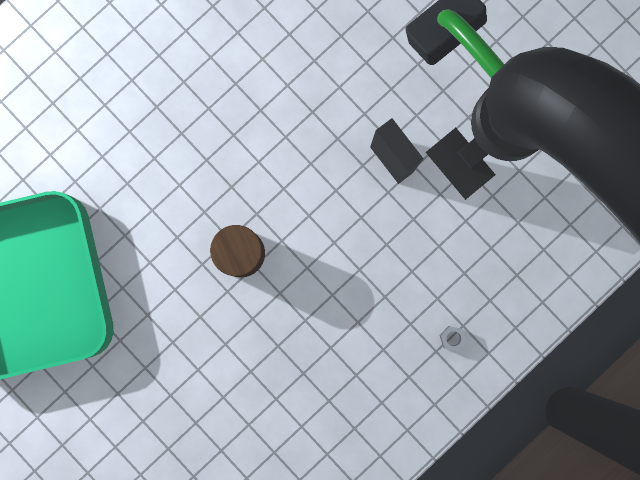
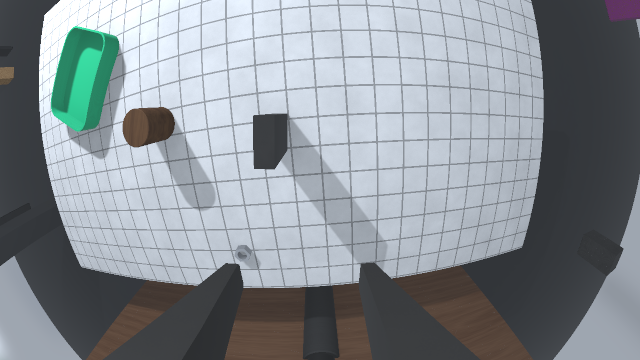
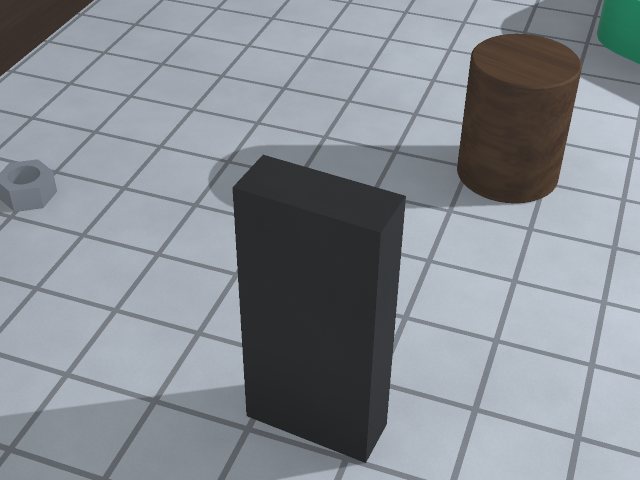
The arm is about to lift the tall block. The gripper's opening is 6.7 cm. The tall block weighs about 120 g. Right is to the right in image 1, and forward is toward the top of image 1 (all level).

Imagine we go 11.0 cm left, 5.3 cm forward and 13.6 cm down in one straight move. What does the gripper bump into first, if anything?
Nothing
